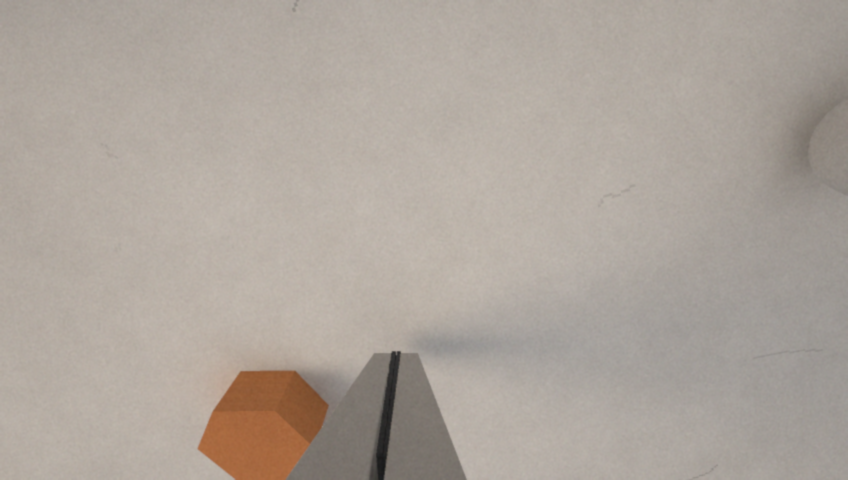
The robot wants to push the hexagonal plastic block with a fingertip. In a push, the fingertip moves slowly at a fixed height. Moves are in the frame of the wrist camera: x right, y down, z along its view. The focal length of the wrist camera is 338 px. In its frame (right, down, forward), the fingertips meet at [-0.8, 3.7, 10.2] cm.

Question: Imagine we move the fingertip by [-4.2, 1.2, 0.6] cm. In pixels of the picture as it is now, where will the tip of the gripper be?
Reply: [267, 395]

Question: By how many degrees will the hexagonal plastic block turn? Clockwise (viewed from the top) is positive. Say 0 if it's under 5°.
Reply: -33
